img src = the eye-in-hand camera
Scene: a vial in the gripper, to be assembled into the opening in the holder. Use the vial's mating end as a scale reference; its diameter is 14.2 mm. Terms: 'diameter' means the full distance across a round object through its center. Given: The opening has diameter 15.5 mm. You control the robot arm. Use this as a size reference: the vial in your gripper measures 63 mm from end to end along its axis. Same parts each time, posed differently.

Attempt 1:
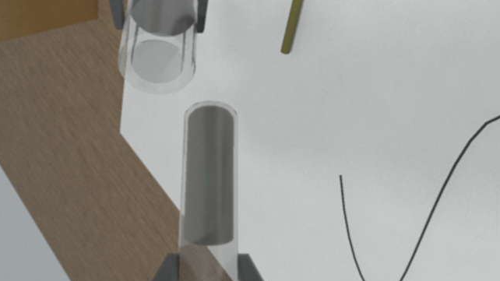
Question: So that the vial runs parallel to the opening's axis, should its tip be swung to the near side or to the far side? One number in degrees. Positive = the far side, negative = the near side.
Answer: 13.8
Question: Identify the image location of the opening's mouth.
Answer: [156, 66]
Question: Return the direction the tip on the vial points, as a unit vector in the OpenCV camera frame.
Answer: [0.02, -0.92, 0.39]
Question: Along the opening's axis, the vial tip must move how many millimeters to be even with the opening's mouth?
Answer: 21 mm

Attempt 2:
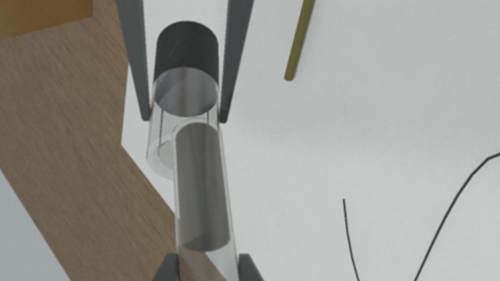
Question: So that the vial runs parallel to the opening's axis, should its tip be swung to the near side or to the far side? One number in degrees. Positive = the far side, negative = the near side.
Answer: 0.4
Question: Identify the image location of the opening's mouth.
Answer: [183, 159]
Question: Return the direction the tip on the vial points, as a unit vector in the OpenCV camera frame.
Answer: [-0.07, -0.82, 0.57]
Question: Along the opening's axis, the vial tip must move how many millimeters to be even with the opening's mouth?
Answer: 3 mm

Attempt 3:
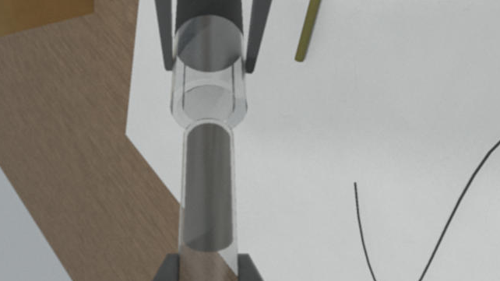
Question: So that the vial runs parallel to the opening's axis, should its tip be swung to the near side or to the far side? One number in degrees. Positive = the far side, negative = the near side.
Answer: 0.0
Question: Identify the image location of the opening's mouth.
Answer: [208, 109]
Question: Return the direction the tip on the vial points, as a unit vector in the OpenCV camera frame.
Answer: [0.00, -0.81, 0.58]
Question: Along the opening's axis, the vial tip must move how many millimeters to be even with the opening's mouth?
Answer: 10 mm

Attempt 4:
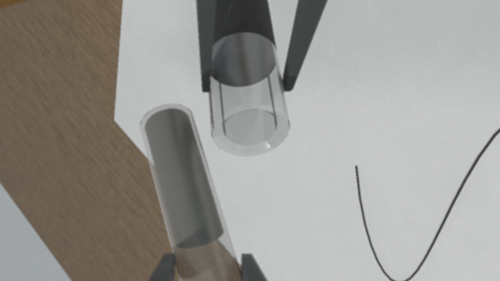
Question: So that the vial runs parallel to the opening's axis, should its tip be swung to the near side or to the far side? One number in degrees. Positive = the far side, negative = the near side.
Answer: 11.2
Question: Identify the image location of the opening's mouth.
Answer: [250, 132]
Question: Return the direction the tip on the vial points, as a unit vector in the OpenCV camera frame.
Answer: [-0.27, -0.89, 0.36]
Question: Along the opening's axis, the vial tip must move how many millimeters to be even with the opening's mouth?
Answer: 3 mm

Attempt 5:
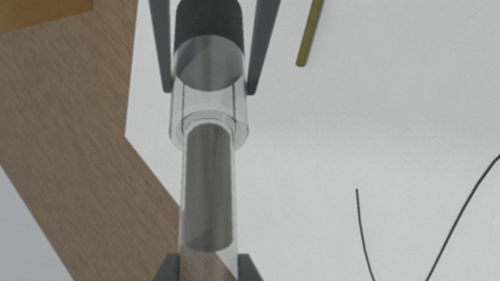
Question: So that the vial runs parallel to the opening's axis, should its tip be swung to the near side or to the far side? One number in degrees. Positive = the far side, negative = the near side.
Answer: -0.4
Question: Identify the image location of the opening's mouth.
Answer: [208, 133]
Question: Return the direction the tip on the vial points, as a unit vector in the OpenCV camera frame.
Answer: [0.00, -0.81, 0.58]
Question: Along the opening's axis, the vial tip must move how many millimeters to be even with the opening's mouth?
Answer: 0 mm

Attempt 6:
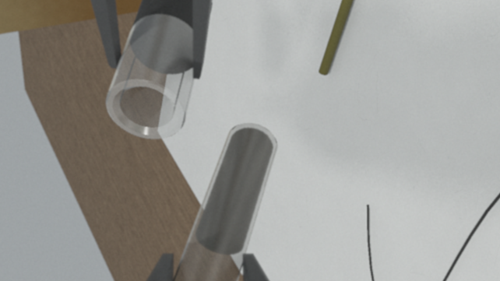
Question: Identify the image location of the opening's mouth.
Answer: [145, 111]
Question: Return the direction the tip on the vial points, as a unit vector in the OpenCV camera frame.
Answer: [0.28, -0.77, 0.57]
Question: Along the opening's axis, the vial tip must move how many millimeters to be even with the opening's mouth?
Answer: 2 mm
